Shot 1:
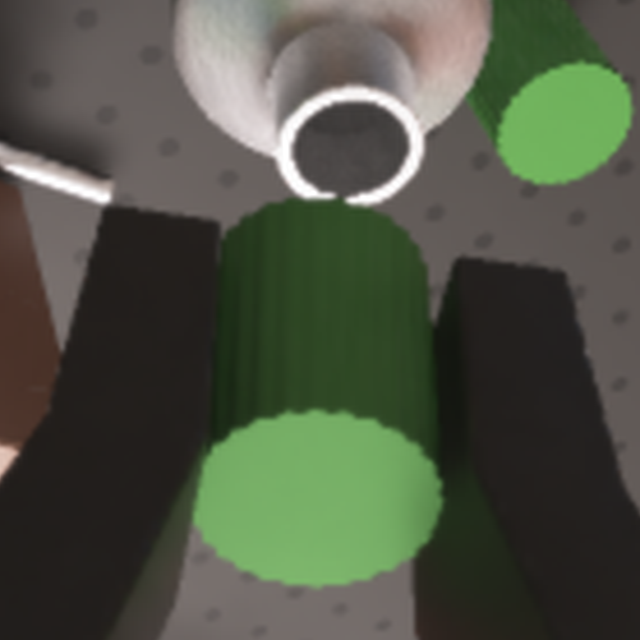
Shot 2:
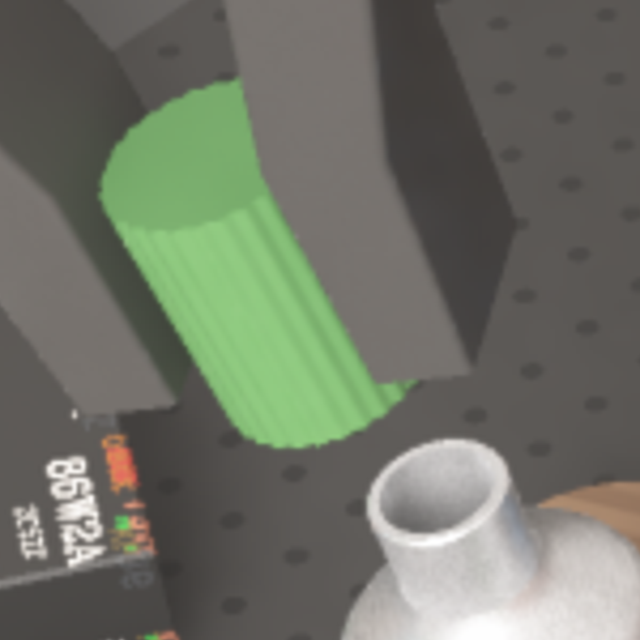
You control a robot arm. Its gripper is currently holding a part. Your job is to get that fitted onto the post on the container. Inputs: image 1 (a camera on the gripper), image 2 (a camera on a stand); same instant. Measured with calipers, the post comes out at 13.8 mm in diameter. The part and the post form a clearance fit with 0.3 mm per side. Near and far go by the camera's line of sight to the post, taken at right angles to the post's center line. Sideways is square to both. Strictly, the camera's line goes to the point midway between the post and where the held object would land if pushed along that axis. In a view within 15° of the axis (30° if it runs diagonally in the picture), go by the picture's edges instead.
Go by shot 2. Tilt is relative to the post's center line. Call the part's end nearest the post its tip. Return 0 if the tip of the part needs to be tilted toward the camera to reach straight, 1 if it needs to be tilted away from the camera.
1
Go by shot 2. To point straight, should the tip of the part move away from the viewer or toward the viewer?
away
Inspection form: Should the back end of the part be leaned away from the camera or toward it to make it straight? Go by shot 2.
The back end should be leaned 2.5° toward the camera.
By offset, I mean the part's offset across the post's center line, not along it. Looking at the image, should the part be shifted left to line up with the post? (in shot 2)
No
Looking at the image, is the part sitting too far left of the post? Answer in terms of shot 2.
Yes
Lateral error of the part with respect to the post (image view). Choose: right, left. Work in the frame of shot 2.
Left
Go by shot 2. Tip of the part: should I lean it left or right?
Left.
